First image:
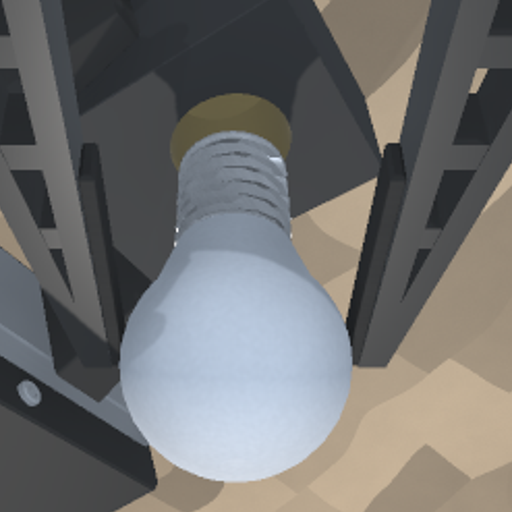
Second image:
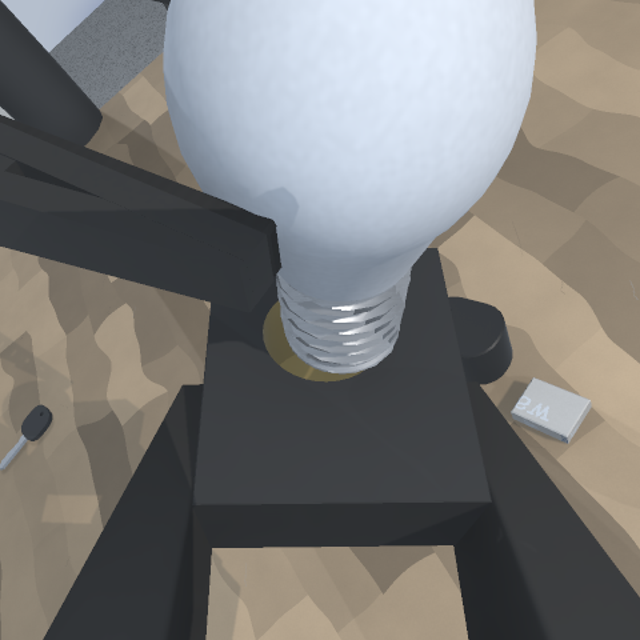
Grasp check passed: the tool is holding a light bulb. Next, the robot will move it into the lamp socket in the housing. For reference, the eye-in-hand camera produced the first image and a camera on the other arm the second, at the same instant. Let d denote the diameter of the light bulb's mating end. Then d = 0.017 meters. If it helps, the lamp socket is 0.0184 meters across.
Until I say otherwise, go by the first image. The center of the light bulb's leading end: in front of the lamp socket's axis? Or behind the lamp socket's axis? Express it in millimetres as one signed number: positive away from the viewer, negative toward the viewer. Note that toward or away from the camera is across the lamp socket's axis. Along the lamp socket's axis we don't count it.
3
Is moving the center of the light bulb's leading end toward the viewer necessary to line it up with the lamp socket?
Yes
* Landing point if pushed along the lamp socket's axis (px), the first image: (230, 160)
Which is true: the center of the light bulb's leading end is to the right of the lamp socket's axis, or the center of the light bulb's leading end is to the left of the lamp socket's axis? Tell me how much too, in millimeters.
0 mm
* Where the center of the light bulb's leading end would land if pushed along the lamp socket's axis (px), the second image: (340, 338)
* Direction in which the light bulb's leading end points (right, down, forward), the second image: [0.07, 0.46, 0.89]
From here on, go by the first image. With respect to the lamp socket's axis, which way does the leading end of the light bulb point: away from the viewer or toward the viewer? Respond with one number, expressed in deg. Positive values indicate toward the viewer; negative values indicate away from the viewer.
-1.9
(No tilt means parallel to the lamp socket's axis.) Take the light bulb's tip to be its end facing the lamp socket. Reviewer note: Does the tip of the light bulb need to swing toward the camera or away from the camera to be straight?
The tip needs to swing 1.9° toward the camera.
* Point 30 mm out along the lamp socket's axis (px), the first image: (256, 302)
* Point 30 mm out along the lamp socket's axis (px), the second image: (336, 147)
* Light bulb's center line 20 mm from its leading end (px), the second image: (342, 223)
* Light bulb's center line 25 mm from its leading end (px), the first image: (234, 301)
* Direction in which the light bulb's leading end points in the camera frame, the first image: [0.00, -0.87, 0.49]
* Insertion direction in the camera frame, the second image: [0.00, 0.53, 0.85]
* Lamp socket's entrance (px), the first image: (230, 145)
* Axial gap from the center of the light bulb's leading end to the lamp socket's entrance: 3 mm
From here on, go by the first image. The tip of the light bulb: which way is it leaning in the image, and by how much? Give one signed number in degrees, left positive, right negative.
-5.8°
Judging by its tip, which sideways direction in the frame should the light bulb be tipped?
Left
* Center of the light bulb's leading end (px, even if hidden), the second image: (341, 326)
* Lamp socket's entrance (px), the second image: (323, 330)
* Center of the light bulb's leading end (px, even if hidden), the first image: (232, 173)
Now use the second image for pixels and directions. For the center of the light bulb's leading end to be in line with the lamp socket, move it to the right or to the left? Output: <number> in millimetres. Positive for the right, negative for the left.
-3
